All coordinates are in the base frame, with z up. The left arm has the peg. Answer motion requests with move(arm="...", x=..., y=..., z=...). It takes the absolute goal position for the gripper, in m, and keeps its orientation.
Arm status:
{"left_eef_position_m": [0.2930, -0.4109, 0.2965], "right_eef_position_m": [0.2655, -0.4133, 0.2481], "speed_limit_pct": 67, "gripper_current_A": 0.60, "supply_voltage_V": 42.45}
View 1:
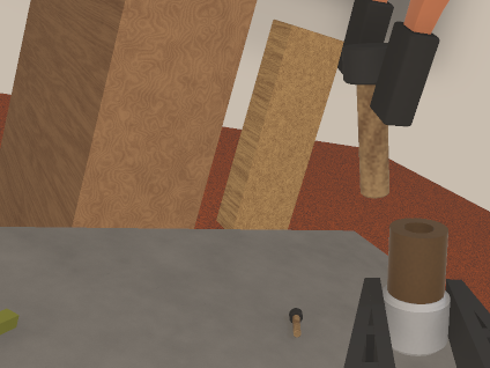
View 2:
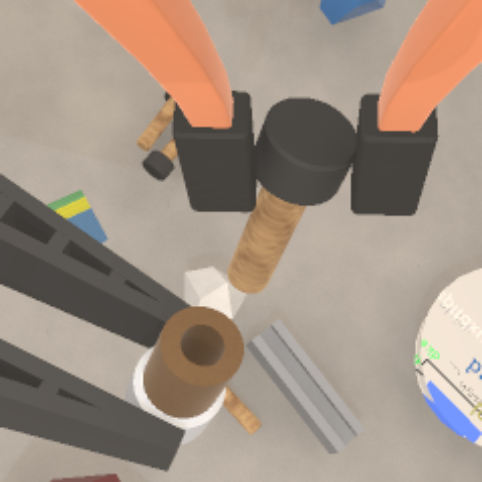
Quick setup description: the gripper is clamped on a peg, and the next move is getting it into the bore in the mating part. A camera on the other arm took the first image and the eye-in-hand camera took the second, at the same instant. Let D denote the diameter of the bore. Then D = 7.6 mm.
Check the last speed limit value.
67%
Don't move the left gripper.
move(arm="left", x=0.2930, y=-0.4109, z=0.2965)
